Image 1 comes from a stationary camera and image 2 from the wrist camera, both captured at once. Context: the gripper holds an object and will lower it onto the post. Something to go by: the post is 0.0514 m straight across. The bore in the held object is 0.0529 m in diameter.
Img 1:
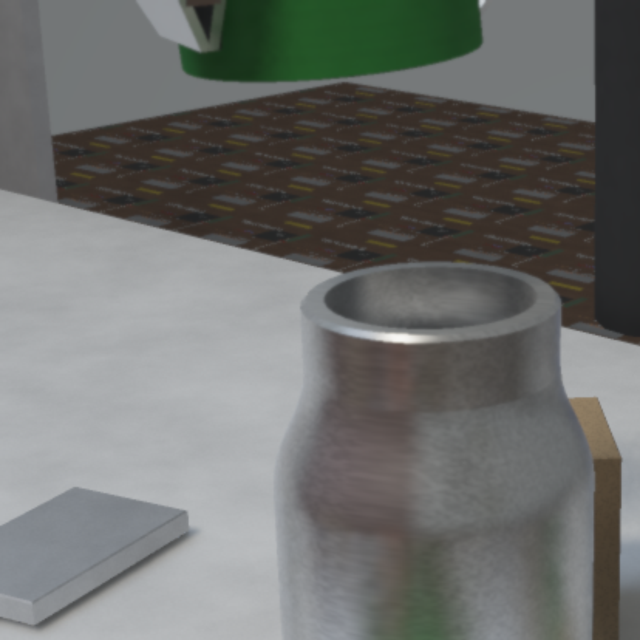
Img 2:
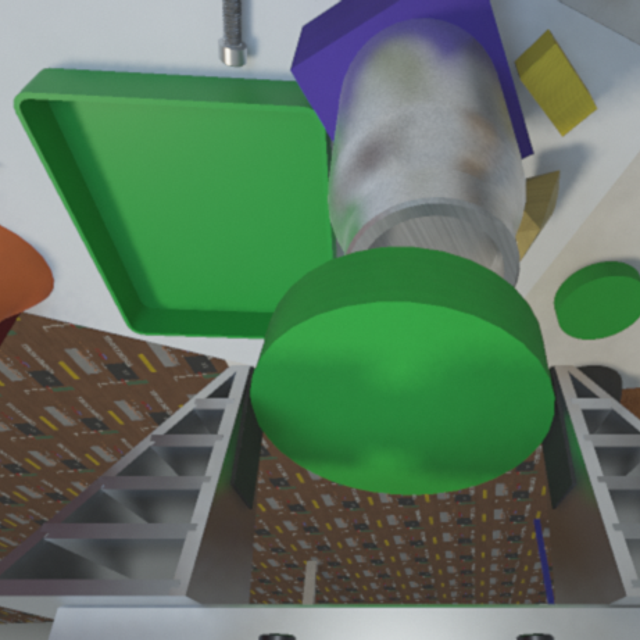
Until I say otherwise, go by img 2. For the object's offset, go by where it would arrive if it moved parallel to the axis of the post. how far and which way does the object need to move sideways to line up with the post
7.5 mm right
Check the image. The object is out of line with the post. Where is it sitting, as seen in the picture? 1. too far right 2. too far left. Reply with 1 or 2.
2
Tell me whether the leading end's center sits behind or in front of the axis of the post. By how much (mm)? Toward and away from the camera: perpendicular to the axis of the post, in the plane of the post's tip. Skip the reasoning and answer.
In front, 17.2 mm
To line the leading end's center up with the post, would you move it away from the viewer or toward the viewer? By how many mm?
Away, 17.2 mm
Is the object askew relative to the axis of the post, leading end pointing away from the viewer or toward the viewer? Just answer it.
Away
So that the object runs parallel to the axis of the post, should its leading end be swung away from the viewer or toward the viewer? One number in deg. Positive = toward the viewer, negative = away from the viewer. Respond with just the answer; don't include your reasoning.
4
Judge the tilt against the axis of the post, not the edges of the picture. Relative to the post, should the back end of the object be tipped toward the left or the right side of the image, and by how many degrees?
Toward the right side, 3 degrees
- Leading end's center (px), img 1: [334, 54]
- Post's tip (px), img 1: [431, 296]
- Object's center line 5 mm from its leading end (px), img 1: [331, 28]
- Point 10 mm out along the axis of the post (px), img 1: [430, 247]
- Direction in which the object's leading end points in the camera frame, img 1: [0.06, 0.94, 0.33]
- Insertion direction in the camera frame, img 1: [-0.02, 0.94, 0.33]
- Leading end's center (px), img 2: [403, 364]
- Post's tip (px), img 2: [430, 280]
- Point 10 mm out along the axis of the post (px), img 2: [432, 304]
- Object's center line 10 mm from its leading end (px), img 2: [401, 400]
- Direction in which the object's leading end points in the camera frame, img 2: [0.06, -0.77, 0.63]
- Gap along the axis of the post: 46.6 mm
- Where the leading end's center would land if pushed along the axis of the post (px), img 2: [401, 230]
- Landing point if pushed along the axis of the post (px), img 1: [344, 287]
